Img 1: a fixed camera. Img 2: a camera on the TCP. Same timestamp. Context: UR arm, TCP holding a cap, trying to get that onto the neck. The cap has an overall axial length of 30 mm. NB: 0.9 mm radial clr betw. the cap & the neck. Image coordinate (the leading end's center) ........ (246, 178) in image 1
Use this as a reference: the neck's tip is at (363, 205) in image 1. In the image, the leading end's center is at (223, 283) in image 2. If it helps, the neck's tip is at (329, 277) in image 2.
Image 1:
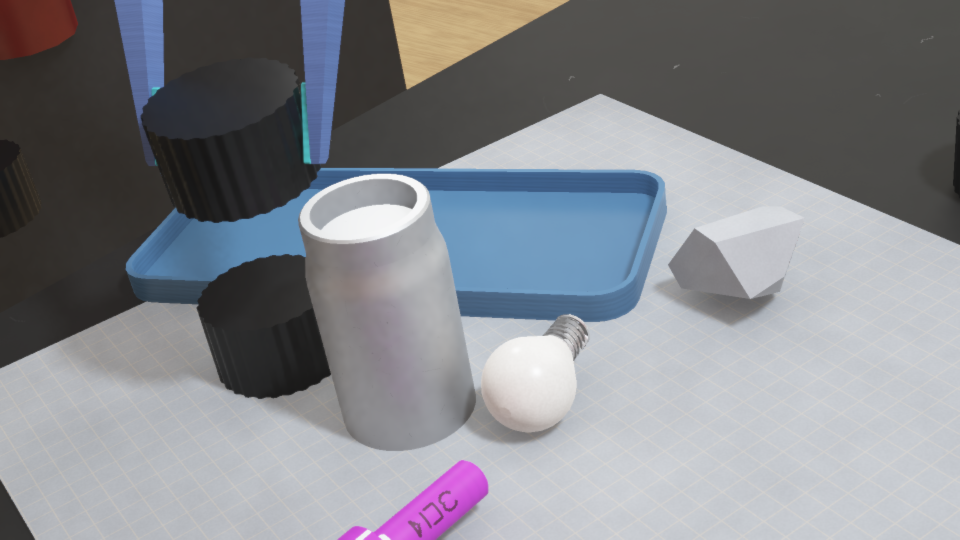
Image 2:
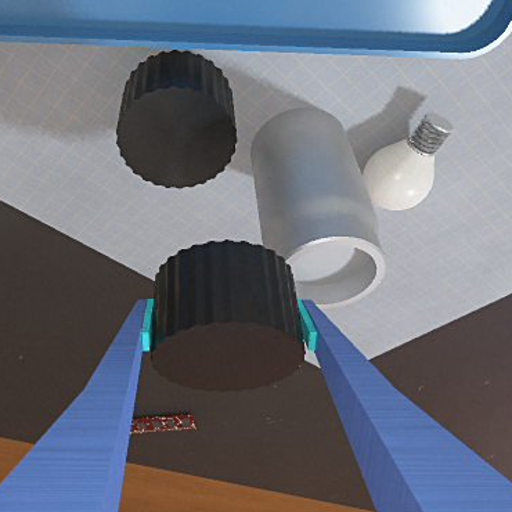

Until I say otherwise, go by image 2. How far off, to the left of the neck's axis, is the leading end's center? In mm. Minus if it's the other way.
39.0
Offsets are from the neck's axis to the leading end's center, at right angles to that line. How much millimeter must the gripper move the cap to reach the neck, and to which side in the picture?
39.0 mm to the right
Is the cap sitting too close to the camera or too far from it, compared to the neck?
Too close
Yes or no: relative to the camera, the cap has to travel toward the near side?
No
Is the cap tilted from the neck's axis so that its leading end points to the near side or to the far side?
Near side
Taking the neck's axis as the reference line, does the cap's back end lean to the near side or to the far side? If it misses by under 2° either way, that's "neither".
Far side
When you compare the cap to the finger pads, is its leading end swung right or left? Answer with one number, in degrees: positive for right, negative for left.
0
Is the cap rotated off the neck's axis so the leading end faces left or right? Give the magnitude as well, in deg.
Right, 1°
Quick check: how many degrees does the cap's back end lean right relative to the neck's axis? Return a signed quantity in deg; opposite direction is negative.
-1
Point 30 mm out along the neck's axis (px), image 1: (343, 120)
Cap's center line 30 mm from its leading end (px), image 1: (219, 97)
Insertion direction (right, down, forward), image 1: [0.15, 0.83, 0.53]
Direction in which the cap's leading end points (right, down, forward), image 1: [0.17, 0.79, 0.59]
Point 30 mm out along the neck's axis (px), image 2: (346, 344)
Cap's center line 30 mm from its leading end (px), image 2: (227, 359)
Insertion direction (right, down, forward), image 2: [0.00, -0.73, 0.68]
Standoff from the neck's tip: 7.6 mm
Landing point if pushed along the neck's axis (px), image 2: (222, 268)
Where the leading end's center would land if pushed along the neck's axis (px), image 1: (251, 198)
